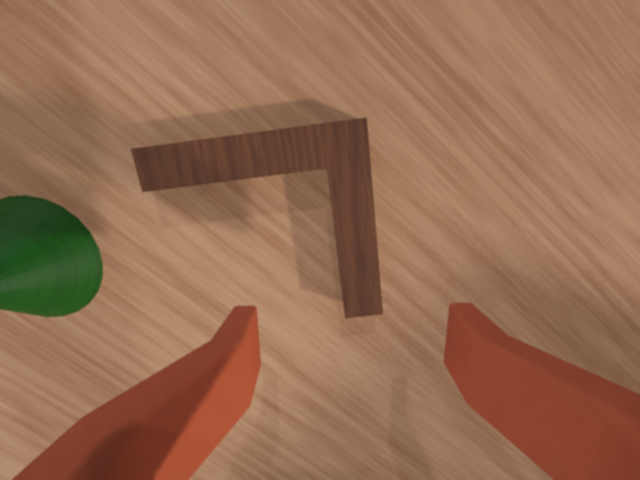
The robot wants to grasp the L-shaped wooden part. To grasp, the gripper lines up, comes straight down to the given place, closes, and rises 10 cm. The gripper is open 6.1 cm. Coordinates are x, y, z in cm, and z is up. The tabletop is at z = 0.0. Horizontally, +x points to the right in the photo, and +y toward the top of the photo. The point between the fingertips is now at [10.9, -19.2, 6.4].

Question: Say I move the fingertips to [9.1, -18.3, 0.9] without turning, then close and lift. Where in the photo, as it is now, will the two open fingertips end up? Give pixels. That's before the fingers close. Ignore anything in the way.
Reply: [239, 255] and [369, 253]

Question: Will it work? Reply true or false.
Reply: false
